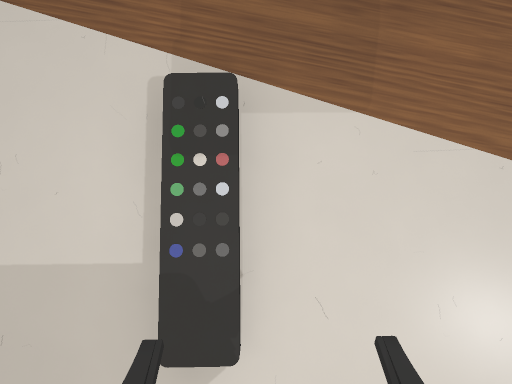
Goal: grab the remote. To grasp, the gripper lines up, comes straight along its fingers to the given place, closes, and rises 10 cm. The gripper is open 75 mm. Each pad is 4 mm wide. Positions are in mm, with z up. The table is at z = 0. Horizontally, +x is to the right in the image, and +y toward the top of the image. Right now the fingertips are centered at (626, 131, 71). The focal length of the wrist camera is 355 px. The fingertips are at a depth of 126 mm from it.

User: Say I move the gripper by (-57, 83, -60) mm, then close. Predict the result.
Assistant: A finger hits the remote on the way in.
